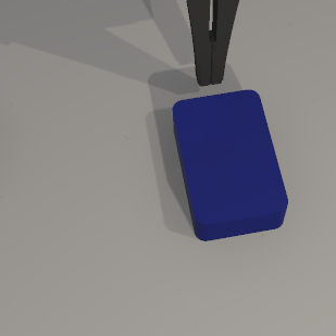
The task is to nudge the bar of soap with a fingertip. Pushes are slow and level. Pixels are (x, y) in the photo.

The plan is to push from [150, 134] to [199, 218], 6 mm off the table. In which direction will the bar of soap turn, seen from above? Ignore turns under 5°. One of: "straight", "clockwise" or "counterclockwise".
counterclockwise
